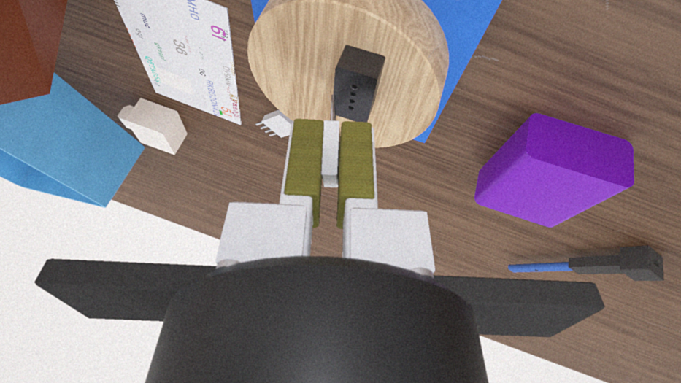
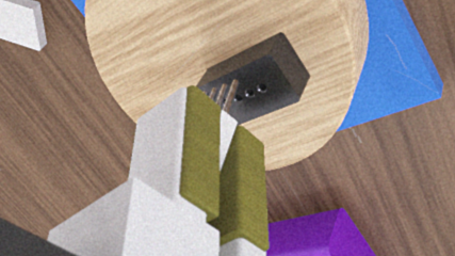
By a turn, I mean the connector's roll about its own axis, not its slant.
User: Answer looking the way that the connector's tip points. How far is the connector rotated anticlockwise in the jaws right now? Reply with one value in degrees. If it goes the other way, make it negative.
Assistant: 3

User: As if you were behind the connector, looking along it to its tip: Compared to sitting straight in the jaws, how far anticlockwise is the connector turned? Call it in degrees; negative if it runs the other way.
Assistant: 3

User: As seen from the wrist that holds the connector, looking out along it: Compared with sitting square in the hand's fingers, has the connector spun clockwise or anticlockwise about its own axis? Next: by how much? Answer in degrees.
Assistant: Anticlockwise, 3 deg

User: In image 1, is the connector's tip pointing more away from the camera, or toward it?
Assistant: Away
